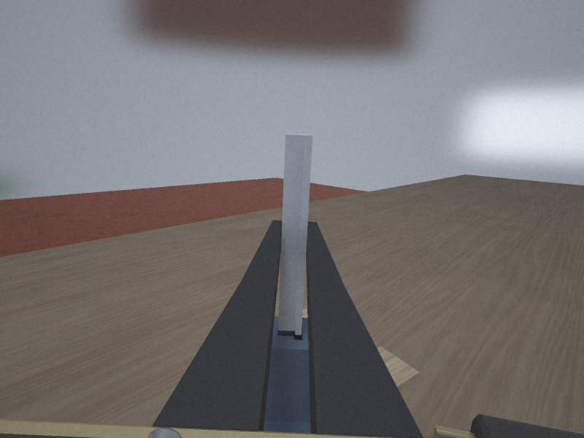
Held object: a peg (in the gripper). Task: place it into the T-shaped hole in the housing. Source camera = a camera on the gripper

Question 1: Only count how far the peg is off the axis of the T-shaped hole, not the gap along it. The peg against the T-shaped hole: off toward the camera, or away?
toward the camera

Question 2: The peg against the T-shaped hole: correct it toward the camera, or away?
away
